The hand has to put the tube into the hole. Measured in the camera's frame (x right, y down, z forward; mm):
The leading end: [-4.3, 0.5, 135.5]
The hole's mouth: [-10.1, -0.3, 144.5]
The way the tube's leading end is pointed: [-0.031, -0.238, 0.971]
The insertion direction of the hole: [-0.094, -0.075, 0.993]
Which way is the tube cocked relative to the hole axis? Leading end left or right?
right
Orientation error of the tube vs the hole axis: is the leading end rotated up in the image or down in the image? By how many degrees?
up, 9 deg
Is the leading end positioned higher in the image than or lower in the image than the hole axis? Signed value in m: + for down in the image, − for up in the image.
0.0001
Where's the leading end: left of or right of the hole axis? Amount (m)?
right, 0.0049 m
